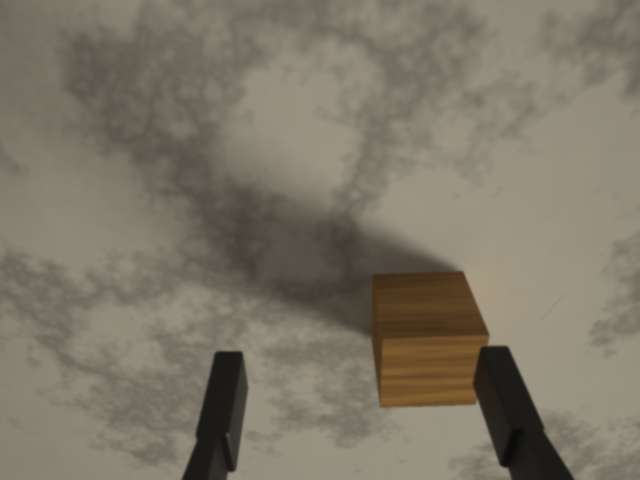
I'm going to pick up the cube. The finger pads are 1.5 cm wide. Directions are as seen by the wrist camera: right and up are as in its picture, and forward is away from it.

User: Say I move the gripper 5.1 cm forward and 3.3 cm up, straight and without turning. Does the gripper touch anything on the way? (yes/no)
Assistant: yes
